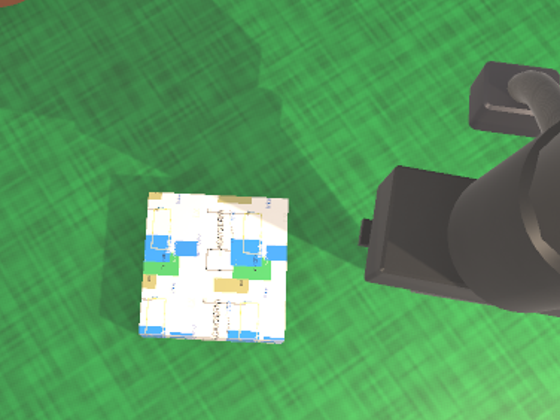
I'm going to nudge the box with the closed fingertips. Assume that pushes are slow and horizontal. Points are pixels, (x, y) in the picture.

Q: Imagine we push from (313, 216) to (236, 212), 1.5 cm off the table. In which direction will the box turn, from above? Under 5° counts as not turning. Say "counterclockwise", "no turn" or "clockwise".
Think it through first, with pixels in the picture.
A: In the picture, it goes mostly left.
The center of mass is at (214, 267).
The push's line passes above the center of mass.
Pushing left, above the center of mass, turns it counterclockwise.
Answer: counterclockwise
